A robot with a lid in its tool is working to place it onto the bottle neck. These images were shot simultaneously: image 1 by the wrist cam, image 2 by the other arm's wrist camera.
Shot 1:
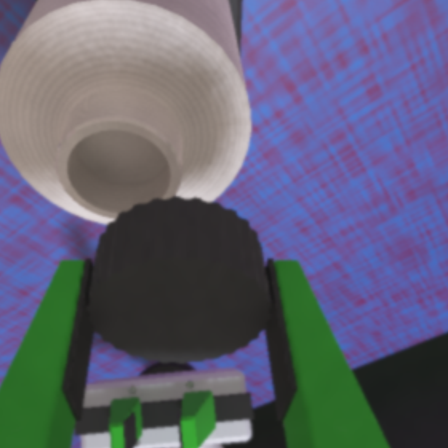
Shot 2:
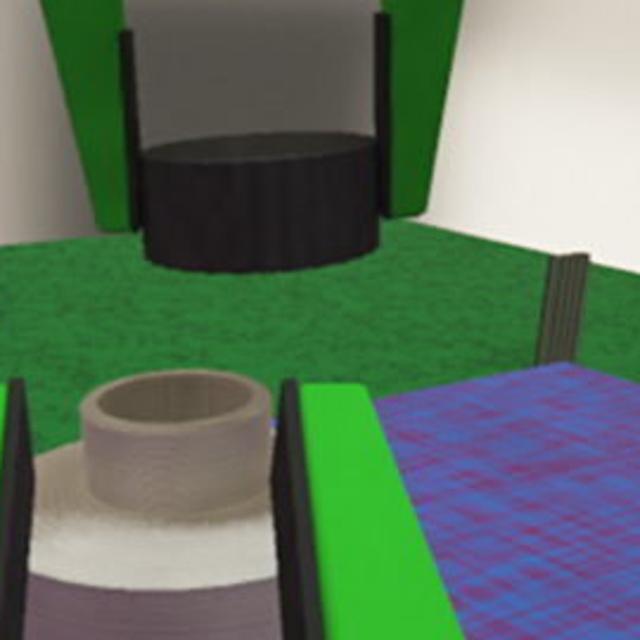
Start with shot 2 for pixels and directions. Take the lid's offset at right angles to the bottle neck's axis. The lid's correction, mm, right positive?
-17 mm
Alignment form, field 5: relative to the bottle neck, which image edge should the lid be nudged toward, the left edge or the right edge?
Left edge
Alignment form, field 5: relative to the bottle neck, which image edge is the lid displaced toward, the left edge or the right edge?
Right edge
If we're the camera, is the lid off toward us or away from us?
toward us
